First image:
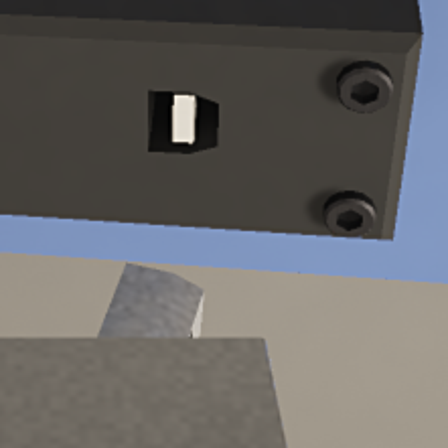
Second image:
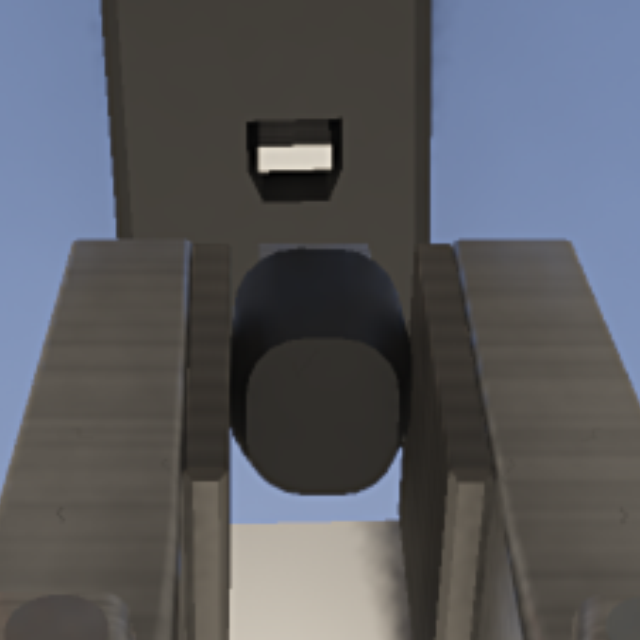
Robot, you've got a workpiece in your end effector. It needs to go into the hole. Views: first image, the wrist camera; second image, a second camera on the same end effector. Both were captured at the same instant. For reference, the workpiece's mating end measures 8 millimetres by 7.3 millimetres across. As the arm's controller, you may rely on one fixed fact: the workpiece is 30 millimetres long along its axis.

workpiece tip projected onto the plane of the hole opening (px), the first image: (183, 117)
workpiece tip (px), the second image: (312, 290)
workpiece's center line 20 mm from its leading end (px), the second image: (318, 367)
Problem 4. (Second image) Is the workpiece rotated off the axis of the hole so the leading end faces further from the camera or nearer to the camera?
further
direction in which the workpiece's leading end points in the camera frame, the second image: [0.03, -0.27, 0.96]
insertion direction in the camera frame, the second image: [0.02, -0.42, 0.91]
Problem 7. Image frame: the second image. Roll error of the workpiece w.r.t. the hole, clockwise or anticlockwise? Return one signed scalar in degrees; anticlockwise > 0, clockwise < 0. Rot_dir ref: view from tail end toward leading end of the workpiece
-2
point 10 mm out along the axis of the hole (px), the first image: (177, 181)
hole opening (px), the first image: (183, 123)
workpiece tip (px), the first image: (163, 300)
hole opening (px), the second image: (295, 161)
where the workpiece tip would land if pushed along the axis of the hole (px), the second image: (304, 160)
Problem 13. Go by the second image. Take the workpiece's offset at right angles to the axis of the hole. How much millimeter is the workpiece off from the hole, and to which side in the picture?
0.8 mm to the right
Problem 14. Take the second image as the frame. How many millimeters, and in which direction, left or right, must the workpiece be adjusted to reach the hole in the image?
0.8 mm, left
